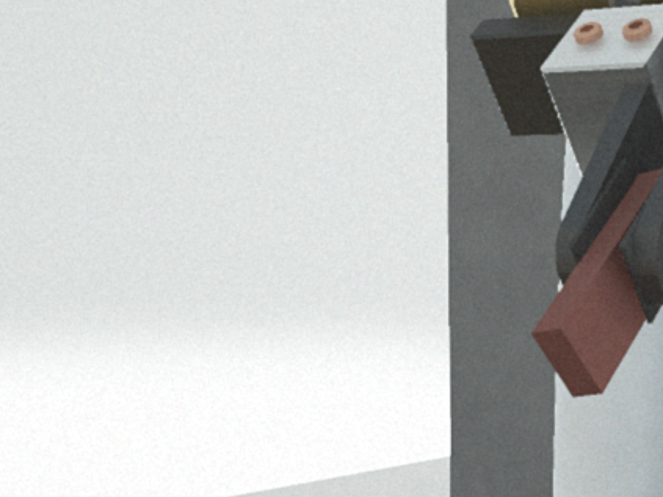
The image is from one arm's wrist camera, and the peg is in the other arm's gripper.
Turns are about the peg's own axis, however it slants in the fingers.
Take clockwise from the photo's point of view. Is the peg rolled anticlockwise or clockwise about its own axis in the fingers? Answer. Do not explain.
Anticlockwise
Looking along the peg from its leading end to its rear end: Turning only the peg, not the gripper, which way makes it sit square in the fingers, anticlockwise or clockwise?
Clockwise
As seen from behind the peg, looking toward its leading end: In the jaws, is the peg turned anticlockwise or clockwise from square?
Clockwise
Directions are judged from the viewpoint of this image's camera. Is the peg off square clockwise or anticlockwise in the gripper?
Anticlockwise
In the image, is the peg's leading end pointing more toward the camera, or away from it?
Toward
